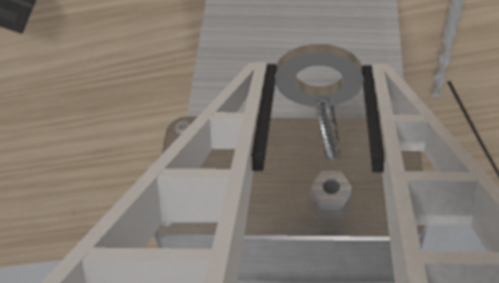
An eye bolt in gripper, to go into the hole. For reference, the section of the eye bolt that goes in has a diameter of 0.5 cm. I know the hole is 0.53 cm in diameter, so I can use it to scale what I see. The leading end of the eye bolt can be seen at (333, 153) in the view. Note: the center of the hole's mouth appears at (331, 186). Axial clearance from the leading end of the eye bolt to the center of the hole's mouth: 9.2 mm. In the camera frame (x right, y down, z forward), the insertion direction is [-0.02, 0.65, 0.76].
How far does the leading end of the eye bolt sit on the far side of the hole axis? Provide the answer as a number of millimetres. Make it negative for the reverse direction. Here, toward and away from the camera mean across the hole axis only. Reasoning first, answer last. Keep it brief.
Tip at (333, 153), hole at (331, 186)
Gap along the axis ≈ 9.2 mm
Pushed straight in, it lands at (332, 169)
Its miss has a component of 16.6 px away from the camera
Scale that way ≈ 2.97 px/mm
Offset = 16.6 / 2.97 = 5.6 mm
Answer: 5.6
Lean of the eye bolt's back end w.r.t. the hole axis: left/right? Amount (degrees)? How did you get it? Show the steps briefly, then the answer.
Tip at (333, 153)
30 mm back along its center line: (321, 91)
If it were straight, that would be at (335, 89)
The difference has a component of 13.9 px left
At about 3.93 px/mm, that's 13.9 / 3.93 = 3.5 mm
Its back end leans asin(3.5 / 30) = 7° that way, so its tip points right
Answer: left, 7°
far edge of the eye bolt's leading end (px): (333, 146)
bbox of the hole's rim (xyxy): [322, 178, 340, 194]
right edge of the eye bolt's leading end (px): (341, 153)
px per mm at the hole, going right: 3.4
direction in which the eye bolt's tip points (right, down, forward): [0.10, 0.63, 0.77]
